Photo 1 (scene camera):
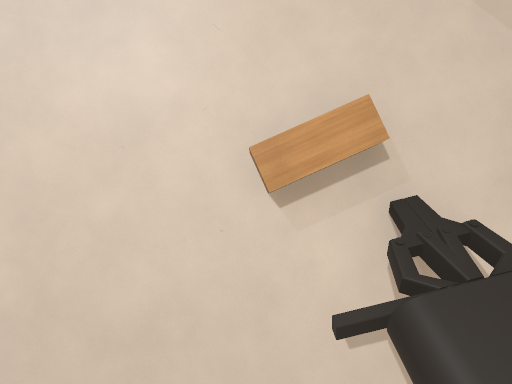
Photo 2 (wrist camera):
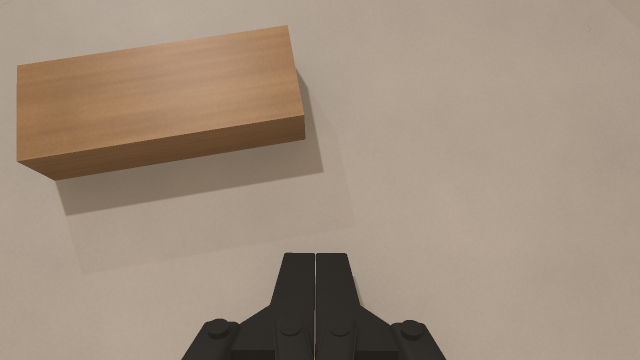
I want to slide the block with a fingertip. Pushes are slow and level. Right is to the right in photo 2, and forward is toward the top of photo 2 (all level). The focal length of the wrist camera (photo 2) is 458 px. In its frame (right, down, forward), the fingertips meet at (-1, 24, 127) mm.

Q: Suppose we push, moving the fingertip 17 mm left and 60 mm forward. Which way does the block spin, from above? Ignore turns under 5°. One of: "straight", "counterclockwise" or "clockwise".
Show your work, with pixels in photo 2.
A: The push goes from (315, 267) to (261, 72).
In photo 2, it goes mostly up.
The center of mass is at (168, 104). Projected to the push's height, it's at (172, 109).
The push's line passes right of the center of mass.
Pushing up, right of the center of mass, turns it counterclockwise.
Answer: counterclockwise
